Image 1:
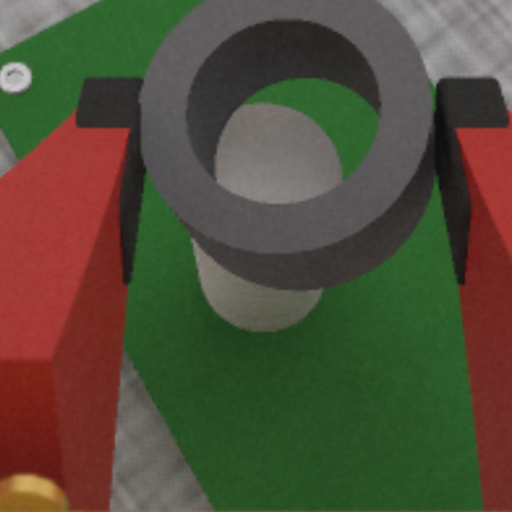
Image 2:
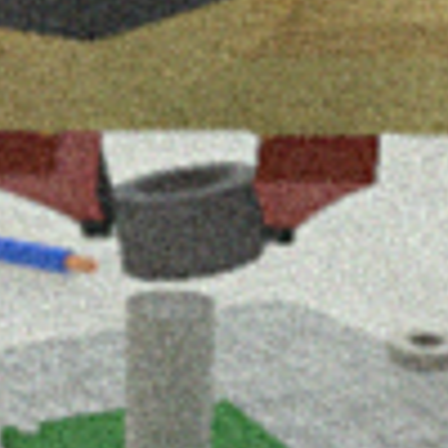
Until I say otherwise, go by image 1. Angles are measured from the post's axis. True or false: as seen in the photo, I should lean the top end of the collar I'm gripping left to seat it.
False
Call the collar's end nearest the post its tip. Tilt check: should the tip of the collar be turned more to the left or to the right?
left
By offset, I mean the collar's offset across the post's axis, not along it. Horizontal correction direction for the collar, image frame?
left
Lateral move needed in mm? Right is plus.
-4.4 mm
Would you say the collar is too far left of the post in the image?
No
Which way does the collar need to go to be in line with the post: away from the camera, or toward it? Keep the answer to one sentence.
It needs to go away from the camera.
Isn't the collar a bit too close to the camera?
Yes
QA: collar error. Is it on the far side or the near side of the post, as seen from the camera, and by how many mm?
Near side, 0.8 mm
